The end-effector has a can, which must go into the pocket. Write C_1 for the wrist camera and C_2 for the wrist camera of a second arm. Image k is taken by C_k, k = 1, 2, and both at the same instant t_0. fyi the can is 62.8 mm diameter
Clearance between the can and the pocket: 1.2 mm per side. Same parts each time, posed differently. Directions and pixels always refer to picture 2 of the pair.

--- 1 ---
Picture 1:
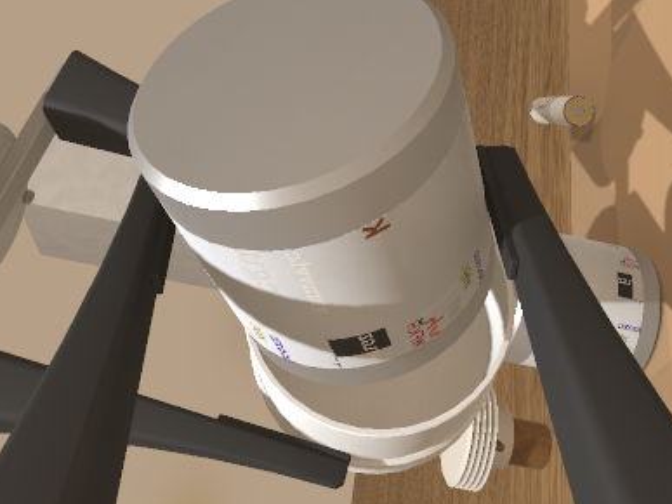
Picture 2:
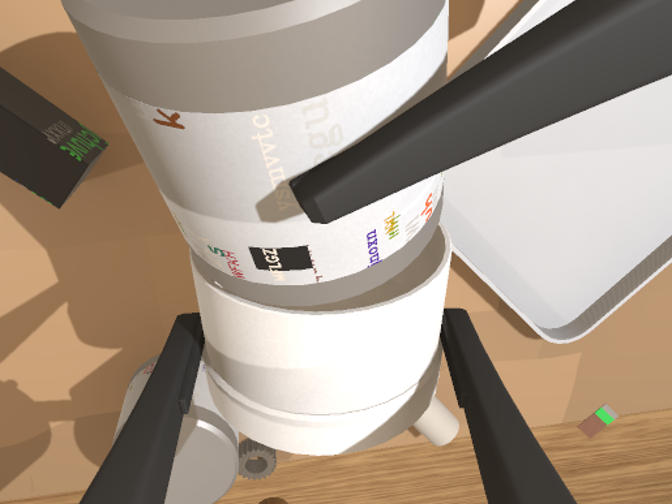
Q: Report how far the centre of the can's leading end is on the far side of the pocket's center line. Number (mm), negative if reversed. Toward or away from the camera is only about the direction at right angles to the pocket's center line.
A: -4
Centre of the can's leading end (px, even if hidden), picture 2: [313, 206]

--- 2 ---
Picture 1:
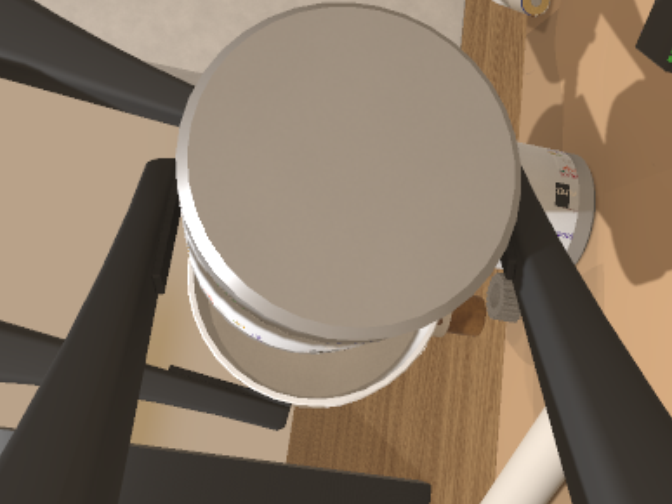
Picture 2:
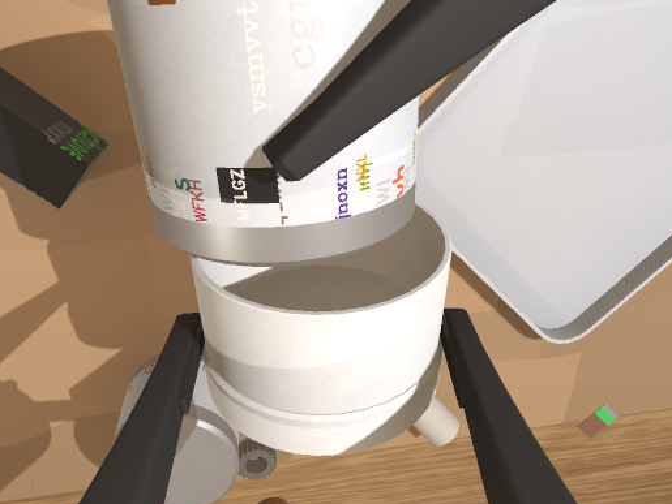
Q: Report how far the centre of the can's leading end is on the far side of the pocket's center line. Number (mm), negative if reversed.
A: -4
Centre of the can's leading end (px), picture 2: [286, 213]

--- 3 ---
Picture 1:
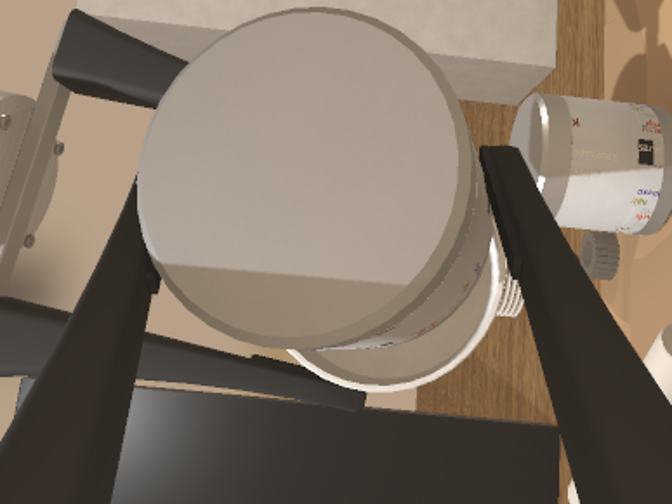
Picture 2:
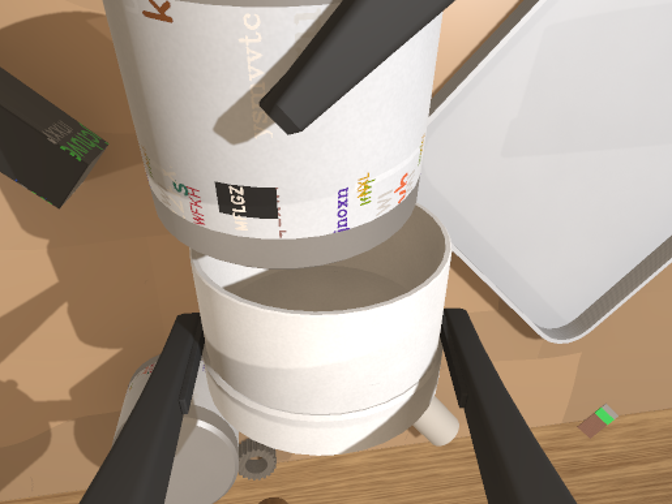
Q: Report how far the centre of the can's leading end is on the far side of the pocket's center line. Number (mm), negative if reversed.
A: -3
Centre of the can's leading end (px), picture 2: [287, 190]

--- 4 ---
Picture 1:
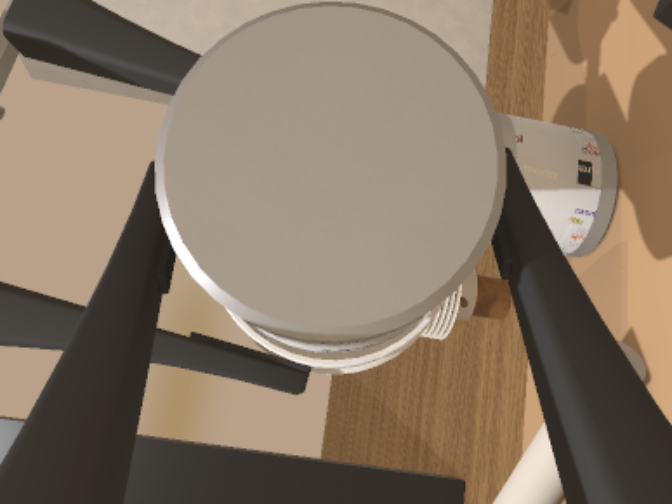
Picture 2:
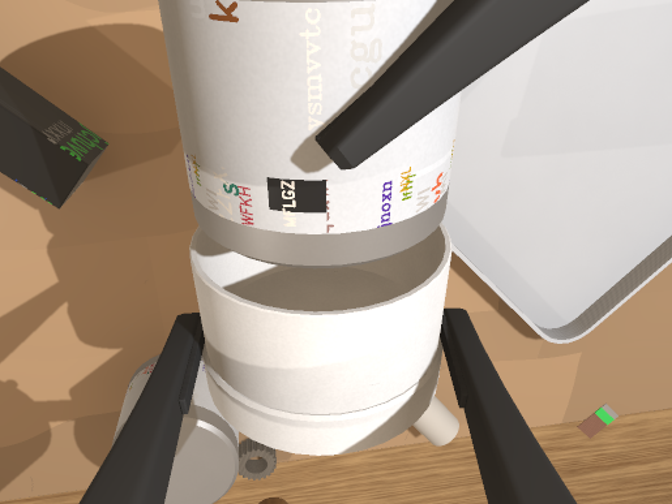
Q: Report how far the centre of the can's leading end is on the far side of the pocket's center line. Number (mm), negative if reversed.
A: 0
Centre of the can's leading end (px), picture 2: [320, 205]

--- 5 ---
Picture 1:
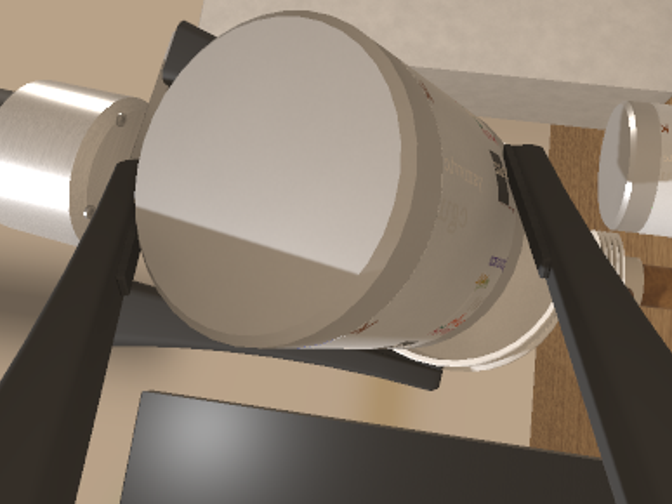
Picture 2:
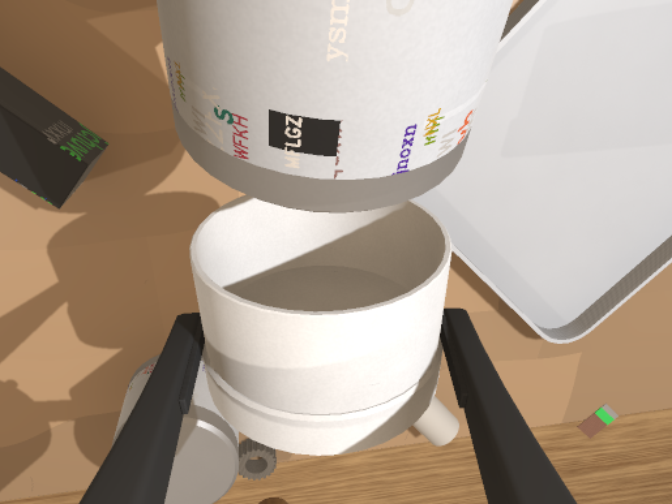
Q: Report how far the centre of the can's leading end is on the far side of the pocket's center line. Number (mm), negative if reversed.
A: -7
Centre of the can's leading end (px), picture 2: [322, 121]
